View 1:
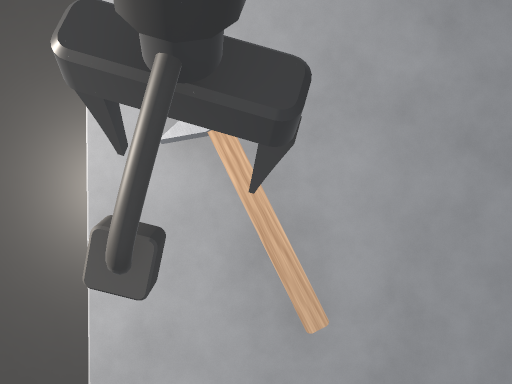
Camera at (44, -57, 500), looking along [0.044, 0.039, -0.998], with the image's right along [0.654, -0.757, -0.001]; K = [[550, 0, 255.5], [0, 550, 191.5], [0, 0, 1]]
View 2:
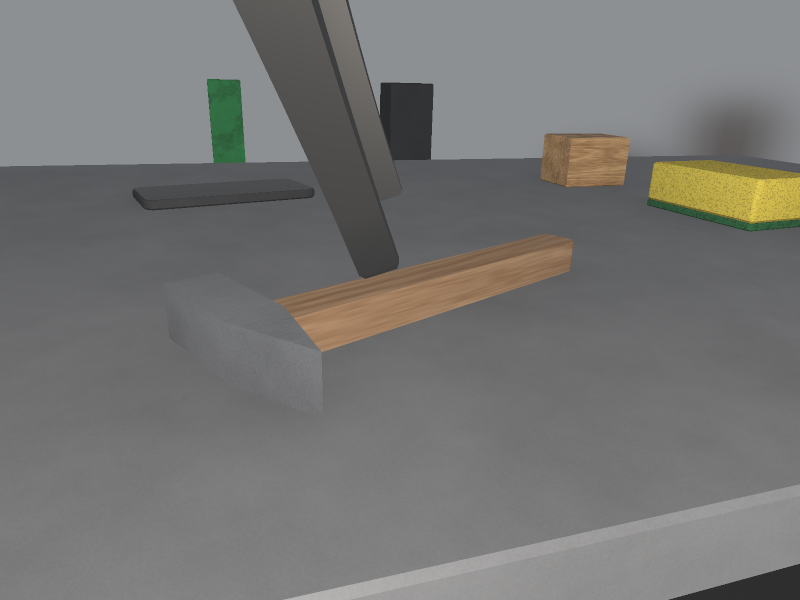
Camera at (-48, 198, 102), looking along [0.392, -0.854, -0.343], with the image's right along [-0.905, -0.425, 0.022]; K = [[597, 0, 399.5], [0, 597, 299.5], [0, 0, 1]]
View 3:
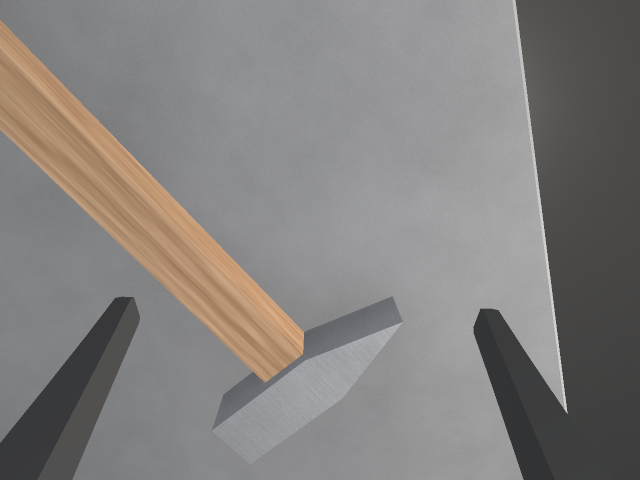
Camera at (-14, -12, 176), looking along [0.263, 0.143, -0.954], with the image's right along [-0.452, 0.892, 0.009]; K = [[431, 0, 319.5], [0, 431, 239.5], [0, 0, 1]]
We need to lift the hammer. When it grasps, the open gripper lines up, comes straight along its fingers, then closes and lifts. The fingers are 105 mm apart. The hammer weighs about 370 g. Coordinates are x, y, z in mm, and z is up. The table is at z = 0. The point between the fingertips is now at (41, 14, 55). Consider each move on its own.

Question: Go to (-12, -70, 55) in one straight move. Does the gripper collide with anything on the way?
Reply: No

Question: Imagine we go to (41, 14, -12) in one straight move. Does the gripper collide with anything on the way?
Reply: Yes.

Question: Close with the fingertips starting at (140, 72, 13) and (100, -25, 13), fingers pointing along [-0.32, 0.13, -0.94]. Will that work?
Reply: Yes

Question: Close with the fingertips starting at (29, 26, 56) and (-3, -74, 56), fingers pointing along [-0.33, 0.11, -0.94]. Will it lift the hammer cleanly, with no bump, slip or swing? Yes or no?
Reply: No

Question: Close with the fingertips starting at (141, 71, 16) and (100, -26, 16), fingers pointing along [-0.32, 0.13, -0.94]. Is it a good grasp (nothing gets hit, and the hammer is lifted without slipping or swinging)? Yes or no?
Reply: Yes

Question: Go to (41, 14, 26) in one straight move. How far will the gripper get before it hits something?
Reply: All the way
